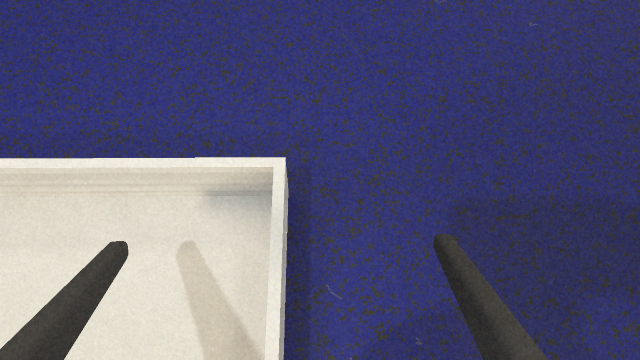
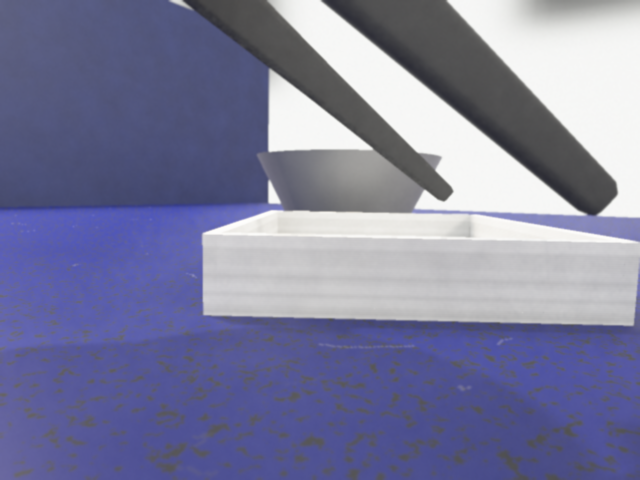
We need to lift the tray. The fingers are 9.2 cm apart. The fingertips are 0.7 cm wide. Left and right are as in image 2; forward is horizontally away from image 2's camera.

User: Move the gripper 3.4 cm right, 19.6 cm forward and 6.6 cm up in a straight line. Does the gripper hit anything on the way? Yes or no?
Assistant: No
